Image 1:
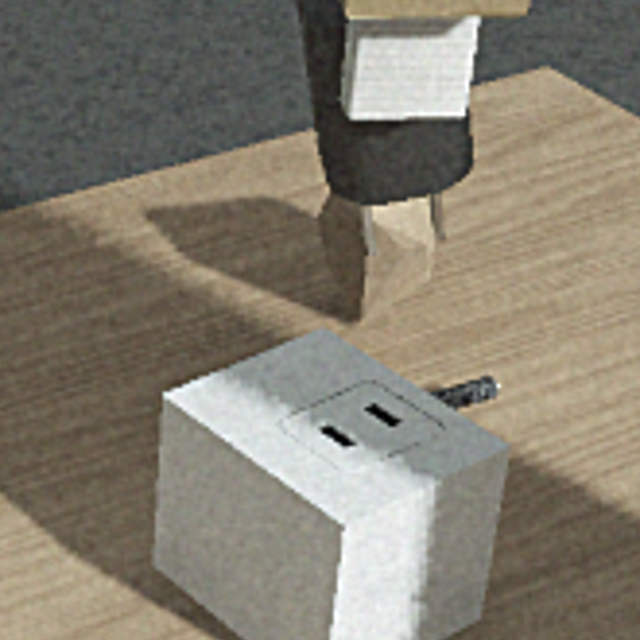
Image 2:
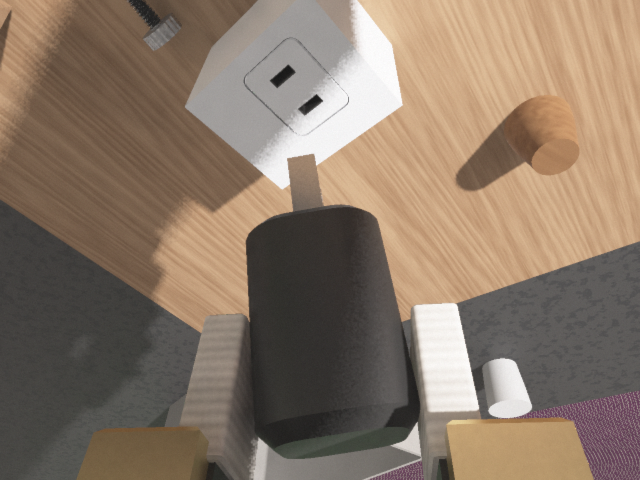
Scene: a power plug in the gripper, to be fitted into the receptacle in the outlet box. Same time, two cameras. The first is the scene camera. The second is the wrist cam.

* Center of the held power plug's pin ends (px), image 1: x=404, y=239
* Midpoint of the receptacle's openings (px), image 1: x=360, y=425
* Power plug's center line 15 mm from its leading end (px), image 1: x=397, y=176
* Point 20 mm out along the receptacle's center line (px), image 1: x=370, y=342
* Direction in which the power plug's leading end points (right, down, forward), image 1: [0.22, 0.73, 0.65]
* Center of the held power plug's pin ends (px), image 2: x=304, y=174
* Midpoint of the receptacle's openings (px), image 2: x=296, y=91
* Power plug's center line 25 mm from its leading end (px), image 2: x=317, y=265
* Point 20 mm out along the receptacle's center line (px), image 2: x=292, y=126
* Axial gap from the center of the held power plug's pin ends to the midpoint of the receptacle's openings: 46.3 mm
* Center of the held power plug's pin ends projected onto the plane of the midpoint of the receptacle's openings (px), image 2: x=312, y=81
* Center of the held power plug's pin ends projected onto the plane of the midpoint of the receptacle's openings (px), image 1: x=378, y=441

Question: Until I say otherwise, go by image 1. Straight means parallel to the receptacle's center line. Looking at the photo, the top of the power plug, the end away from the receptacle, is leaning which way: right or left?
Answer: left

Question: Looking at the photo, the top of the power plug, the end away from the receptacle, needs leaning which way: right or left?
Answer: right

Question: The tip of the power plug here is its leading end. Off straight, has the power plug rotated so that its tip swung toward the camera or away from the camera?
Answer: Away from the camera

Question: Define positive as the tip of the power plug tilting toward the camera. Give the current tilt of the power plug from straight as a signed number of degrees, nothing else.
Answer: -10

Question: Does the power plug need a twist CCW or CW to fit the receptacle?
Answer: It needs a 34° twist CCW.

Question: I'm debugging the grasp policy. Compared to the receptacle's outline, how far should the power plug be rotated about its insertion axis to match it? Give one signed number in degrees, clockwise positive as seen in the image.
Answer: -34°

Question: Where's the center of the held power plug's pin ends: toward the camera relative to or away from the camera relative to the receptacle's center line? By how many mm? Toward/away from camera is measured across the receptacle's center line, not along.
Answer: 4.6 mm toward

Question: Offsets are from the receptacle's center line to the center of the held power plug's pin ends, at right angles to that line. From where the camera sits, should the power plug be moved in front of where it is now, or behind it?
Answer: behind

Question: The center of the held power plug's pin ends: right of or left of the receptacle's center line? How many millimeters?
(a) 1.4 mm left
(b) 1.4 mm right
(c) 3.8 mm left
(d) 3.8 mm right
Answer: d

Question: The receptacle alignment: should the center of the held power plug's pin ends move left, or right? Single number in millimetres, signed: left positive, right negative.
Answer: 3.8

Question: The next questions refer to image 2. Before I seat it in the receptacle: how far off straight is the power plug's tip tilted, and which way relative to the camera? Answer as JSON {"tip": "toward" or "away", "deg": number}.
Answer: {"tip": "toward", "deg": 11}

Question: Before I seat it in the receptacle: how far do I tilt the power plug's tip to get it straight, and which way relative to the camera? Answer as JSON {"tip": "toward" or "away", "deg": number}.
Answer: {"tip": "away", "deg": 11}
